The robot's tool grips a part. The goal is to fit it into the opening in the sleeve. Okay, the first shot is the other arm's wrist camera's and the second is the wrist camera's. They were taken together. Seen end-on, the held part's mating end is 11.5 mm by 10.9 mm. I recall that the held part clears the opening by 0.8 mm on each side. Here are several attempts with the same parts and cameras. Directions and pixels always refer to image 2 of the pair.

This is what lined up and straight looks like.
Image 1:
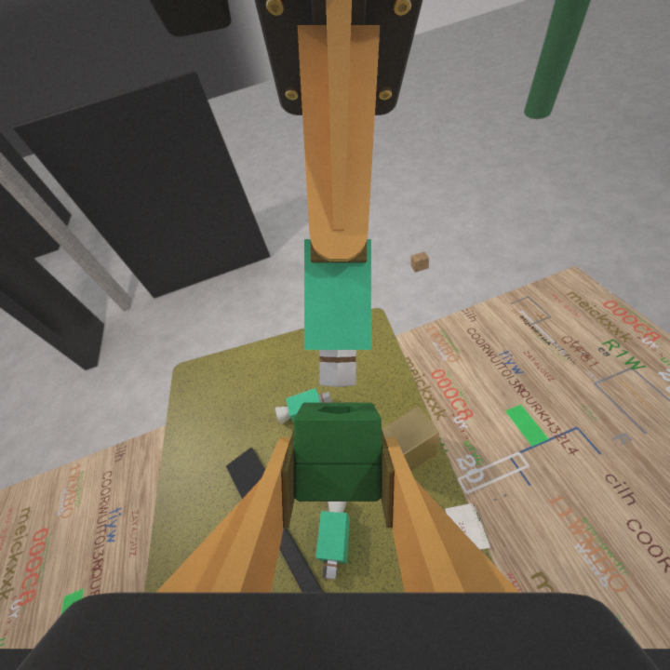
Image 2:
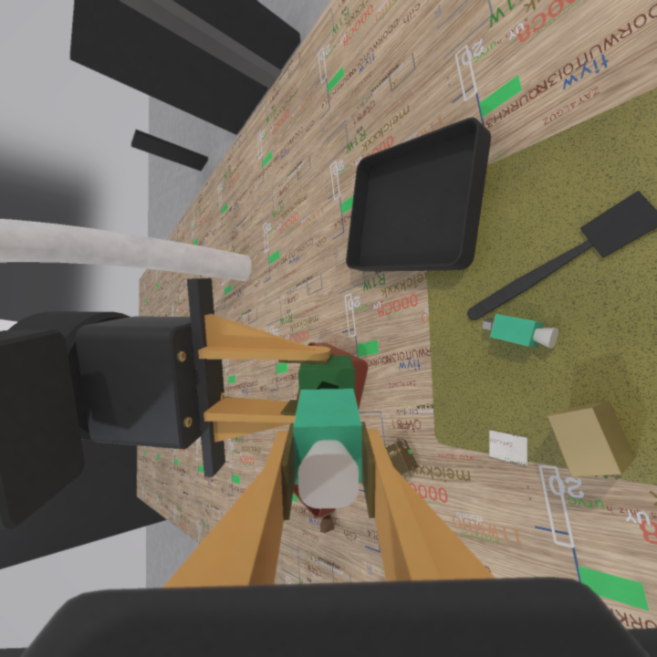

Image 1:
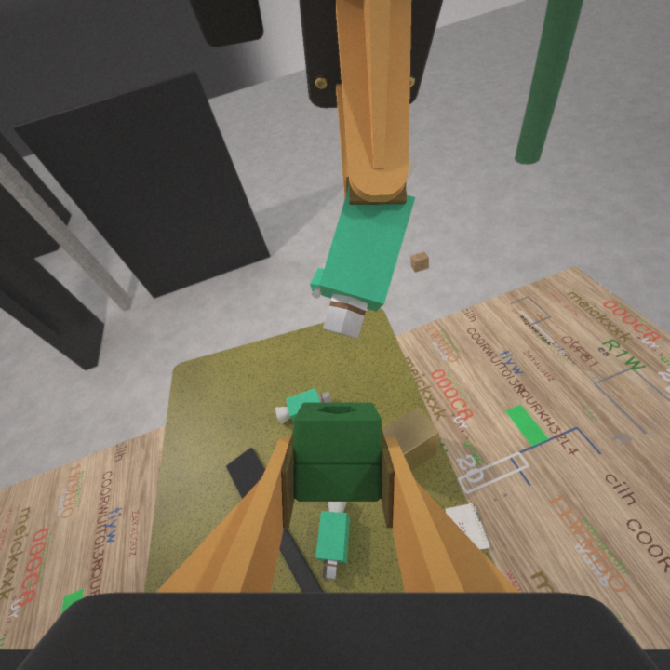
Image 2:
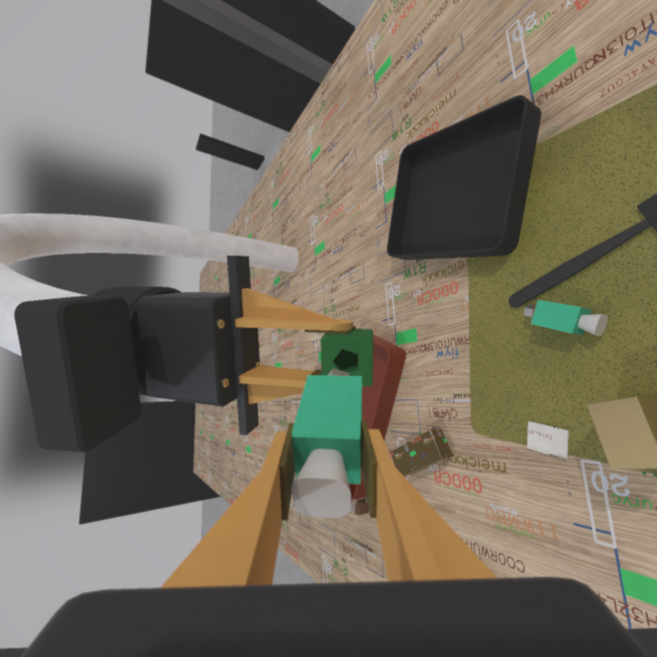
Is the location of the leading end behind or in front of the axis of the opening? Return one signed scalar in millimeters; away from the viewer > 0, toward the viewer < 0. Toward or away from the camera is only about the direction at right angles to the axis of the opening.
1.2

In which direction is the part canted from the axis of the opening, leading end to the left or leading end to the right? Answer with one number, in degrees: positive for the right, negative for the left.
-6

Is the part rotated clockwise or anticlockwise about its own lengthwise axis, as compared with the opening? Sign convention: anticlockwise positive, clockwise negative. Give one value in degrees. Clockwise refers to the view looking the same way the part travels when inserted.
0

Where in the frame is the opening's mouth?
[346, 361]

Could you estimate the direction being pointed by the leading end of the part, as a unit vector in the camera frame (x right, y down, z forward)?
[0.10, -0.46, 0.88]
